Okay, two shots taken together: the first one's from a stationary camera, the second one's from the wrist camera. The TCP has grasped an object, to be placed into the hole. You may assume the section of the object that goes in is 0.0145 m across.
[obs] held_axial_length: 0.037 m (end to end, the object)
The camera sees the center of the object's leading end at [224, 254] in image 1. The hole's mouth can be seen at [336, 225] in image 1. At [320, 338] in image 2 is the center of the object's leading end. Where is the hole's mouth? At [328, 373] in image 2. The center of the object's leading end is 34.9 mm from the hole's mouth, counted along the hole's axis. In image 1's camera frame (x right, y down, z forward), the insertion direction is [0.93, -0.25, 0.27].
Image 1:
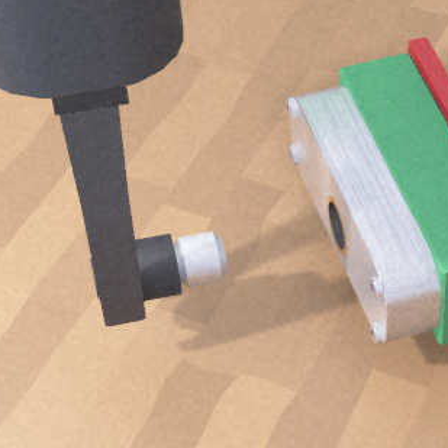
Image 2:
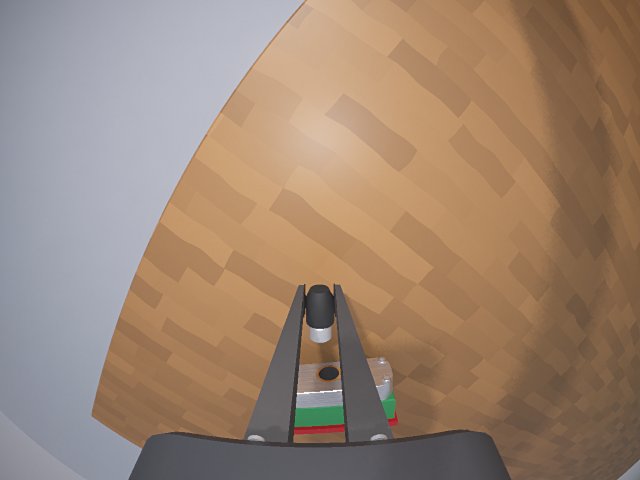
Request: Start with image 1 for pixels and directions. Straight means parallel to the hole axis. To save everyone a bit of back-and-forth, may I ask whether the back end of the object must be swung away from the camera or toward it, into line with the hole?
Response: Toward

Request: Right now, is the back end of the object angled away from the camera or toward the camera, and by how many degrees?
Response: Away from the camera, 3 degrees

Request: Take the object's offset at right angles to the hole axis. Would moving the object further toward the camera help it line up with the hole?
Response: No

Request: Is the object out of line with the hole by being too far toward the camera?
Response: Yes

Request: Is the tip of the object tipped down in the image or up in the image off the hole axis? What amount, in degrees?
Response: down, 4°

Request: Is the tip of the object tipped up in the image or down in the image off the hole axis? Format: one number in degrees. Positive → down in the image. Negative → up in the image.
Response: 4
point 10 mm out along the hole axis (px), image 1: [304, 233]
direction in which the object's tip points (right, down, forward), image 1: [0.96, -0.19, 0.22]
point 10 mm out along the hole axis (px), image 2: [327, 363]
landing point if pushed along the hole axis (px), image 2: [325, 375]
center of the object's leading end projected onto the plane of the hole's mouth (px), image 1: [339, 225]
